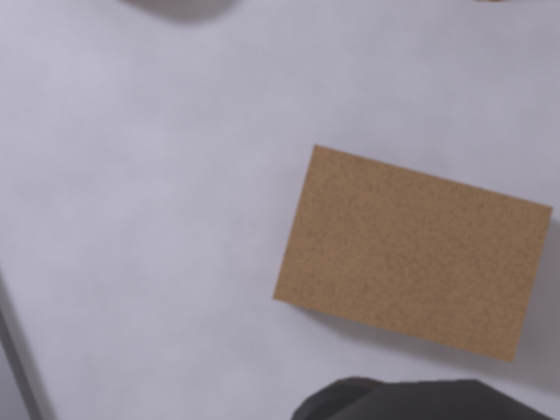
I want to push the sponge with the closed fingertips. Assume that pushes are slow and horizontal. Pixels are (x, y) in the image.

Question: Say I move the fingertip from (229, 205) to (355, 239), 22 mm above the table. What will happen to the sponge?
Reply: It slides along with almost no turn.
